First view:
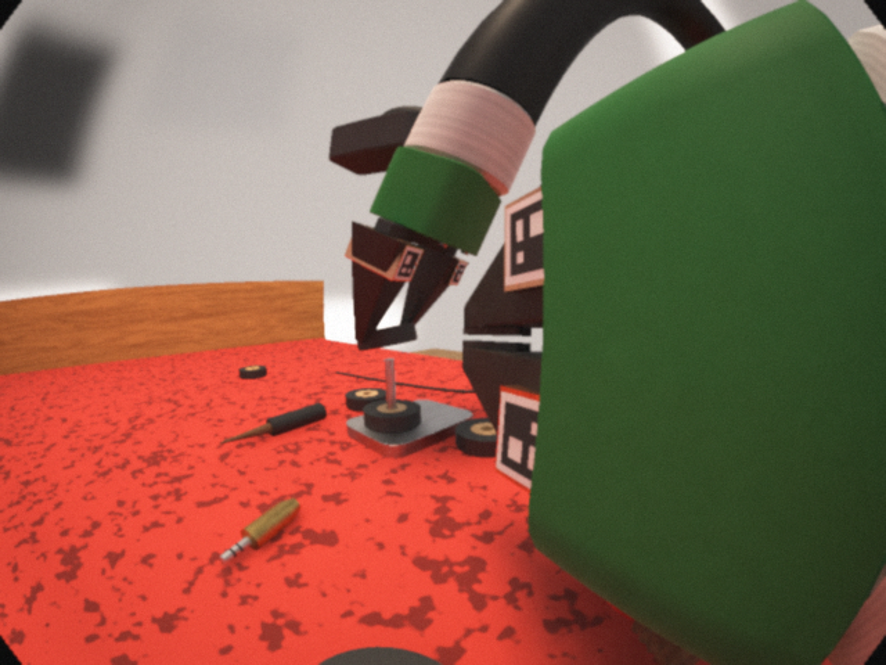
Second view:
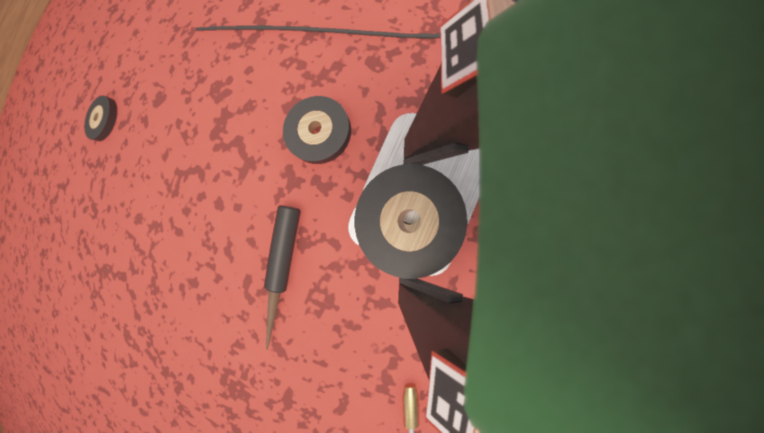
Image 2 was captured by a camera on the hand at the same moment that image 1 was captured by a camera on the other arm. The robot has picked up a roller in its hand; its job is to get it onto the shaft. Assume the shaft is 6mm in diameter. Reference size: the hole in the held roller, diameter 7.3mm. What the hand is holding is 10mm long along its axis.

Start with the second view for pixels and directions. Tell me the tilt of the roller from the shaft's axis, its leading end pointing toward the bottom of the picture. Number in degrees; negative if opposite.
1
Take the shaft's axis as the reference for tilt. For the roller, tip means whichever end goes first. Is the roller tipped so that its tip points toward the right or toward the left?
Its tip points toward the right.
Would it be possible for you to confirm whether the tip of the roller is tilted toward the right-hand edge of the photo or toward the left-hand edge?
It is tilted toward the right-hand edge.
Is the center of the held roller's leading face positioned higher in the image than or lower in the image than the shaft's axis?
Lower
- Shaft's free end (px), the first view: (389, 359)
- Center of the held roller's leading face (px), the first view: (388, 345)
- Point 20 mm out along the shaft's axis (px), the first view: (388, 325)
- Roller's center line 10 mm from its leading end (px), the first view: (384, 328)
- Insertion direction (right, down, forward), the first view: [0.02, 0.99, 0.10]
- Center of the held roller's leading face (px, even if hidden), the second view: (414, 221)
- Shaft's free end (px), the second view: (411, 215)
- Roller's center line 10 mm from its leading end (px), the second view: (409, 221)
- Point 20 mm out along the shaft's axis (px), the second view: (413, 214)
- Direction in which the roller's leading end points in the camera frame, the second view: [0.25, 0.03, 0.97]
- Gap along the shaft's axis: 8.5 mm
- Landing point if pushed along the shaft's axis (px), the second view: (413, 221)
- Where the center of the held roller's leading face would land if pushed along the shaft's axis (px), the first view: (388, 359)
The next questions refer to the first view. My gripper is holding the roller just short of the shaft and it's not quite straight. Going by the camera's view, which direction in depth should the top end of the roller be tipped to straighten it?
Toward the camera
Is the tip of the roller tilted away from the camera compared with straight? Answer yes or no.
no
